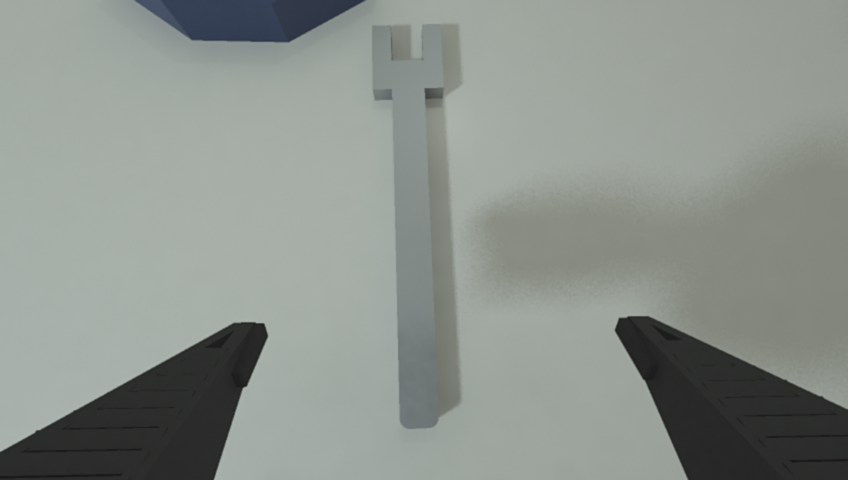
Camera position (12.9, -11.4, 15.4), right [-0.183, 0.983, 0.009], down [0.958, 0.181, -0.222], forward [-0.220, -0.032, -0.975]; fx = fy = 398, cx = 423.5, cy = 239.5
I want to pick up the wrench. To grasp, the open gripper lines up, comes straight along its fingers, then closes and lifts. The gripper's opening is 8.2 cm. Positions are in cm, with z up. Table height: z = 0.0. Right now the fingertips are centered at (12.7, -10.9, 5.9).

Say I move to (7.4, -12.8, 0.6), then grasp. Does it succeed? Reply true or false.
true

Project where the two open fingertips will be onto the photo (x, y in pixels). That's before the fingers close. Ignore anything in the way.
(307, 185) and (514, 182)

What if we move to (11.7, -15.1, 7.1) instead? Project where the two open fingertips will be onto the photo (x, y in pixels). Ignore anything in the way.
(69, 245) and (453, 240)

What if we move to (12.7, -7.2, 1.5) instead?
(424, 350) and (664, 346)

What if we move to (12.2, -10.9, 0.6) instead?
(324, 316) and (548, 313)
